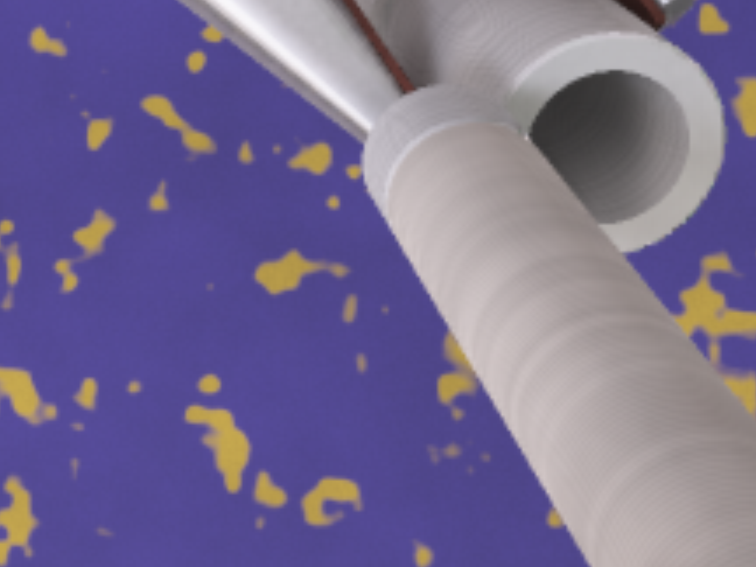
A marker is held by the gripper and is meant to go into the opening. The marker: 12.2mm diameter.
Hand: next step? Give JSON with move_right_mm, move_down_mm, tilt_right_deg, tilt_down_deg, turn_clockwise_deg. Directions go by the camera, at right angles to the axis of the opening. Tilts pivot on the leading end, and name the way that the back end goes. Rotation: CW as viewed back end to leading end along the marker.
{"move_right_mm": 13.4, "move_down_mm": -0.2, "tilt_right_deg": 1, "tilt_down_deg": -3, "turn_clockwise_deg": 0}
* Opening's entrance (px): (607, 148)
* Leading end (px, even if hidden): (437, 152)
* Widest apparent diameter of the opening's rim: 168 px
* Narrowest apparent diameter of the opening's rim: 148 px
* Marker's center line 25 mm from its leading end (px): (536, 295)
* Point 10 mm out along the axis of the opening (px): (656, 193)
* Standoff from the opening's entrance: 0.4 mm
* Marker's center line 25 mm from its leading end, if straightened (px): (545, 276)
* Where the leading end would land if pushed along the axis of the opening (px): (436, 150)
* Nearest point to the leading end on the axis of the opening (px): (609, 150)
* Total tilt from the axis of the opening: 3 degrees
